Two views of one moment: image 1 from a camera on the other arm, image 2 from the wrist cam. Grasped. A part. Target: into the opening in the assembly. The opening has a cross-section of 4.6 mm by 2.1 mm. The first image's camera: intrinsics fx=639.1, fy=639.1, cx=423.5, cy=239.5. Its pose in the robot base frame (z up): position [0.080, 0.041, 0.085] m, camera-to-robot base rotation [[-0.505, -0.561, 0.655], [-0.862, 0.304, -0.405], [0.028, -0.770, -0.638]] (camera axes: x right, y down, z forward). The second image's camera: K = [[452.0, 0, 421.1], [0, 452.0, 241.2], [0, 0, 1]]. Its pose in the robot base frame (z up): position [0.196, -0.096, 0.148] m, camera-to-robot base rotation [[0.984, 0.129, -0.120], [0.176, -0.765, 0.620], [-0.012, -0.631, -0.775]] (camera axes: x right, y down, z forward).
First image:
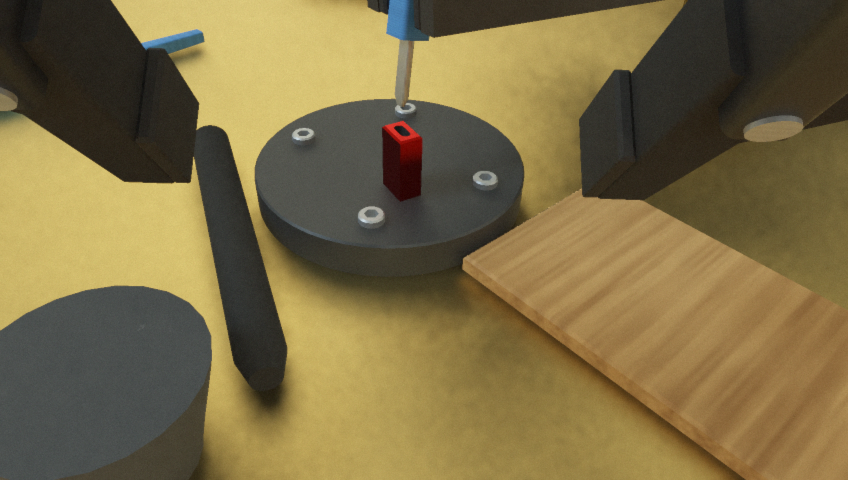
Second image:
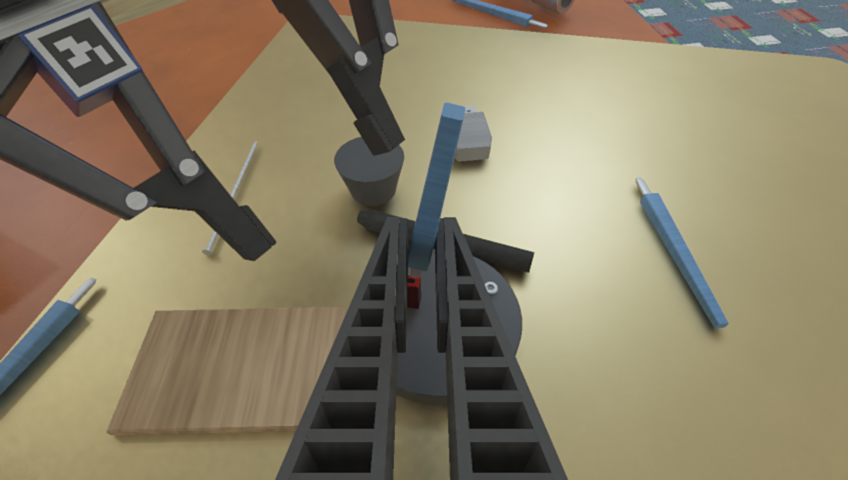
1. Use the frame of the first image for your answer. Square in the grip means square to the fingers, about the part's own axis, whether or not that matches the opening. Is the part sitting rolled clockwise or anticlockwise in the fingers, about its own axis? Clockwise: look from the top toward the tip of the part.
Clockwise

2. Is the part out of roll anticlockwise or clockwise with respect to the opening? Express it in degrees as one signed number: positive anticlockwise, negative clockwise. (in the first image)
-2

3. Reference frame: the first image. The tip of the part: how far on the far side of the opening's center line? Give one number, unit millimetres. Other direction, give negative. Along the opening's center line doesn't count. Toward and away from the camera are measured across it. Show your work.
The first image: tip at [400, 105], opening at [402, 130]
The second image: tip at [414, 276], opening at [408, 280]
Let g be the gap along the axis, d the offset away from the first image's camera, and s the offset to the right in the first image
s ≈ -0.3 mm
In the first image it looks 4.8 mm out along the axis: 0.87 g + 0.5 d = 4.8
In the second image it looks 1.2 mm out along the axis: 0.56 g - 0.56 d - 0.6 s = 1.2
Solving: g = 4.2 mm, d = 2.3 mm
=> 2.3

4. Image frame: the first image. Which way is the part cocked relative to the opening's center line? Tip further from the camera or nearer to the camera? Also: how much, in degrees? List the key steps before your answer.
Tip at [400, 105]
10 mm back along its center line: [405, 52]
If it were straight, that would be at [400, 55]
The difference has a component of 5.0 px further from the camera
At about 2.25 px/mm, that's 5.0 / 2.25 = 2.2 mm
Its top leans asin(2.2 / 10) = 13° that way, so its tip points nearer to the camera
=> 13° nearer

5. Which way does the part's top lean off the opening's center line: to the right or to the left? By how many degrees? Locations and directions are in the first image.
5° right

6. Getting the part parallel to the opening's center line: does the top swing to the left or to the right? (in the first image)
Left
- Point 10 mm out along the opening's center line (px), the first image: [402, 83]
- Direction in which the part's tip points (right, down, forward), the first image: [-0.11, 0.89, 0.44]
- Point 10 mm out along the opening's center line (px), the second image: [407, 262]
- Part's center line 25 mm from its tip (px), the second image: [422, 242]
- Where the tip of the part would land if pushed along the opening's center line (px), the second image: [414, 283]
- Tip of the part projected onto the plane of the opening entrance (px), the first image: [400, 124]
